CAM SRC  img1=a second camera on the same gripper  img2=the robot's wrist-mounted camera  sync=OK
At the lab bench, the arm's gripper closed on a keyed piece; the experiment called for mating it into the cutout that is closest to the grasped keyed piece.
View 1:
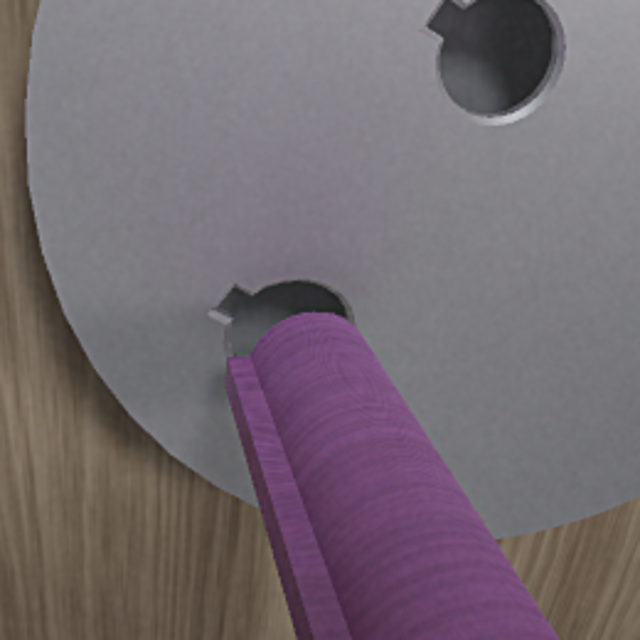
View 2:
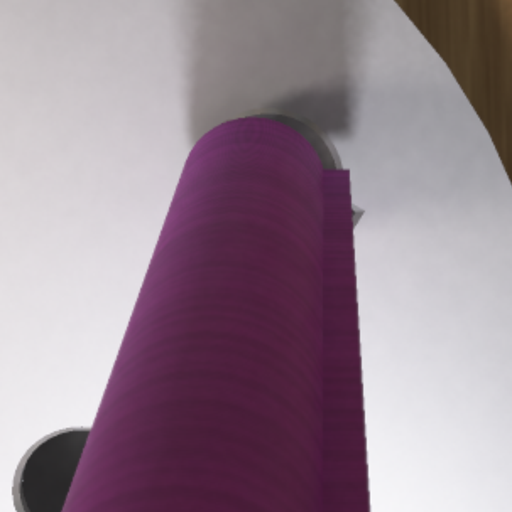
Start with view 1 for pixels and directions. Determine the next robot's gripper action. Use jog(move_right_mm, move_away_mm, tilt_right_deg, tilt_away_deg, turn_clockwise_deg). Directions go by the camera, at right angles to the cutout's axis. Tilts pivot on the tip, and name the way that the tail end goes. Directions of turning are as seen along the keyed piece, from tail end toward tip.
jog(-1.6, -1.7, -5, 8, 31)
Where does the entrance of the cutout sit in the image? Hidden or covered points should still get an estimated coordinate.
(289, 335)
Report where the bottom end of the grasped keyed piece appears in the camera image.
(308, 368)
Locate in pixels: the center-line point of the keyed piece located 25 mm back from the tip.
(343, 441)
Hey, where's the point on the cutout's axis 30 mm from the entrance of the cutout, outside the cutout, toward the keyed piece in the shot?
(317, 442)
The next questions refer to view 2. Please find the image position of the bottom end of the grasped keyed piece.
(253, 186)
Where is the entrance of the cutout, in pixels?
(268, 183)
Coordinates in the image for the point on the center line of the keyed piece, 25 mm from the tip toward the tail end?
(243, 251)
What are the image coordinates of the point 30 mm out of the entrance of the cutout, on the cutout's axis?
(265, 223)
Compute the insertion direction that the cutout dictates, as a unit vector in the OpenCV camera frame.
[-0.03, -0.23, 0.97]
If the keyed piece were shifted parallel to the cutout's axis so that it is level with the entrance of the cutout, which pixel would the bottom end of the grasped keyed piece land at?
(255, 176)
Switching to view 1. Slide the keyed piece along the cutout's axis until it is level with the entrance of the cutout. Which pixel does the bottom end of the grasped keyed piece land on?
(300, 340)
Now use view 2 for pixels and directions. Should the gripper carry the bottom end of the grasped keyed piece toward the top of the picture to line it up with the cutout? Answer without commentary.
No
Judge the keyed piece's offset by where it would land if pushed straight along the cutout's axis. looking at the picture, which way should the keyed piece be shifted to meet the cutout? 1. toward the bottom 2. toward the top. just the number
1
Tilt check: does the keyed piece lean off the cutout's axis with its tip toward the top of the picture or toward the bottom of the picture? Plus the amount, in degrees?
9° up
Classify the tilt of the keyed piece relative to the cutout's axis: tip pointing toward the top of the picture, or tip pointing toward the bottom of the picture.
Up
